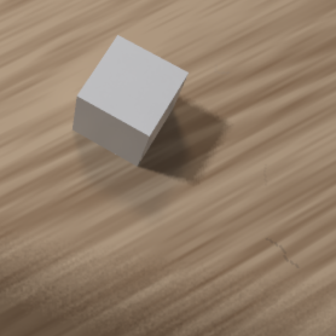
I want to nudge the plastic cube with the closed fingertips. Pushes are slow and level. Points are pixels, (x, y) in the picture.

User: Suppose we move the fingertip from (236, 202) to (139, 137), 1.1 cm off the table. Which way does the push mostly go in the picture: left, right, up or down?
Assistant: left

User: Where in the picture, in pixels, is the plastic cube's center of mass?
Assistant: (127, 102)

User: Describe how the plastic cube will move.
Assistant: It slides, and turns clockwise by about 40° (seen from above).
